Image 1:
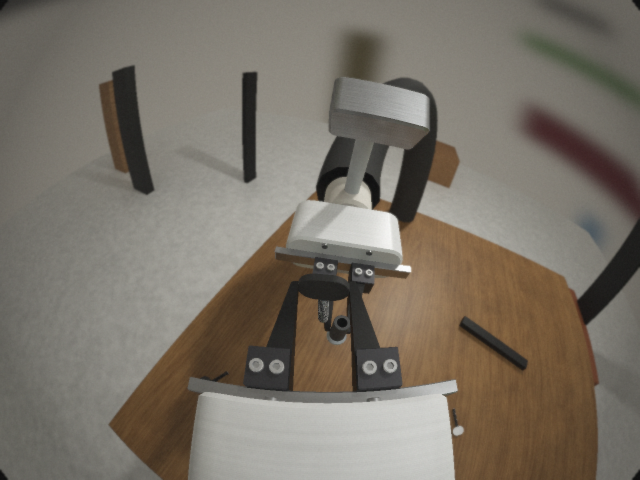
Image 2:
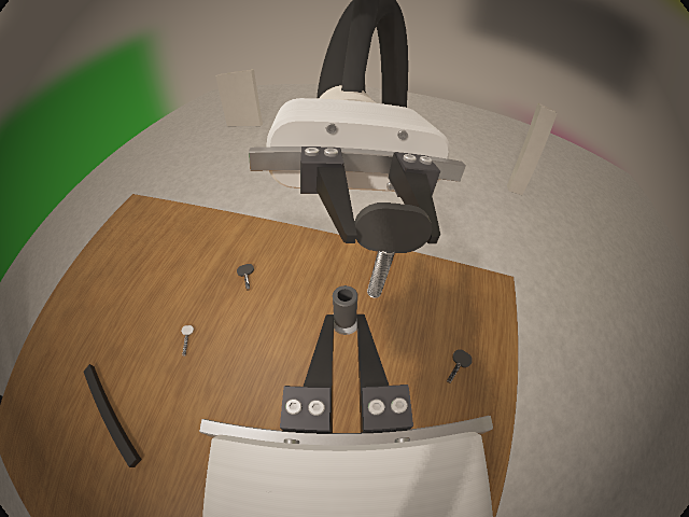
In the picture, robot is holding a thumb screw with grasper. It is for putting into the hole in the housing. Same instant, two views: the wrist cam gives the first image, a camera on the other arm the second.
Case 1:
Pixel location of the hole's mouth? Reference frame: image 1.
(342, 322)
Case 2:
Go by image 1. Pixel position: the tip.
(323, 318)
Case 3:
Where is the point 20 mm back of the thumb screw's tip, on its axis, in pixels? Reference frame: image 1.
(323, 302)
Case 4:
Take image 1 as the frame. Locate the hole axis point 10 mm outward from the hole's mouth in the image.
(345, 315)
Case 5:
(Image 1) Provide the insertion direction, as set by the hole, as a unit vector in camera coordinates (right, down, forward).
[-0.10, 0.69, 0.72]
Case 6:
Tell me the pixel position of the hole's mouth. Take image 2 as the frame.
(345, 295)
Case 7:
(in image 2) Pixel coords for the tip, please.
(374, 292)
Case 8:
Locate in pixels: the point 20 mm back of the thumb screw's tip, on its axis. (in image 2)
(384, 258)
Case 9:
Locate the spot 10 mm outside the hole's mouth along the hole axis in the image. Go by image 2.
(345, 279)
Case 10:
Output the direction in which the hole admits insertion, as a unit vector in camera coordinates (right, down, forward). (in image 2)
[0.00, 0.70, 0.72]
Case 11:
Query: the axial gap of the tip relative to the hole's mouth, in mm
1.6 mm
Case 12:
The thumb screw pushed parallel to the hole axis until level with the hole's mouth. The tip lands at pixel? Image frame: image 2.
(373, 294)
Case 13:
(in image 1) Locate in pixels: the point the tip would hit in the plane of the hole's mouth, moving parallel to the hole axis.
(322, 319)
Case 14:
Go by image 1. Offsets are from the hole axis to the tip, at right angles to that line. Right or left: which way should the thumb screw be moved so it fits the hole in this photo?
right
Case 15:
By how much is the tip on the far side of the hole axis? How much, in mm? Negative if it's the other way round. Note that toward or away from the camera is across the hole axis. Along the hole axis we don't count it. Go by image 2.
1.1
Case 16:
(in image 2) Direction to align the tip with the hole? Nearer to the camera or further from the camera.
Nearer
